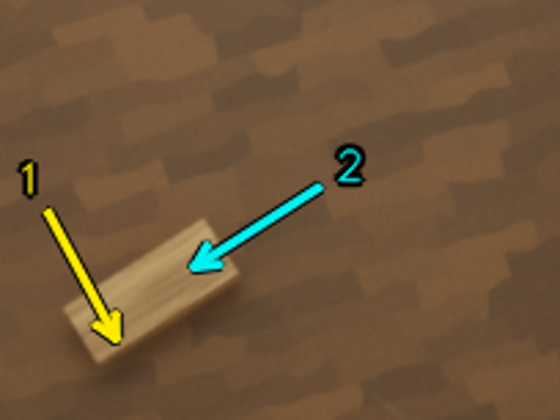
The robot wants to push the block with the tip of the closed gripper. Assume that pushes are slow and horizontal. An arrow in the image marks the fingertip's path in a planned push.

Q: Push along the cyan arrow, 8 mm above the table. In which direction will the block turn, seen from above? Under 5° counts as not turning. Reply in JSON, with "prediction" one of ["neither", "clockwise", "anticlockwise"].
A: {"prediction": "neither"}
